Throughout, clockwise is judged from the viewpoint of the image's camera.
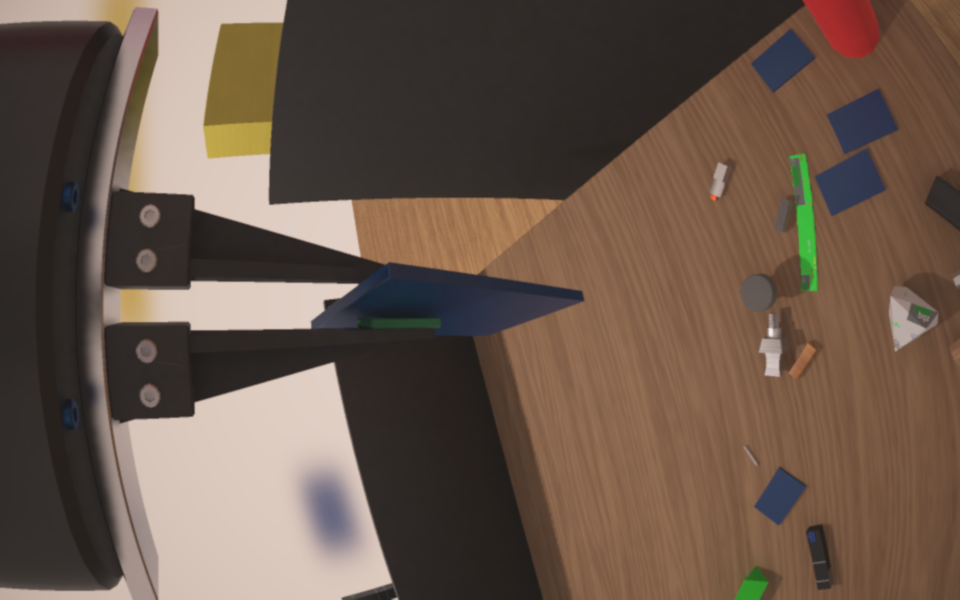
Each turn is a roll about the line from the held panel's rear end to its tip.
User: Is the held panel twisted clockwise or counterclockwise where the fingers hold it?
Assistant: Counterclockwise

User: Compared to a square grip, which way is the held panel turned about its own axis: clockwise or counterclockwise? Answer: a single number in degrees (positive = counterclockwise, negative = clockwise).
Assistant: +17

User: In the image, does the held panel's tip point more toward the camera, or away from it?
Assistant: Away
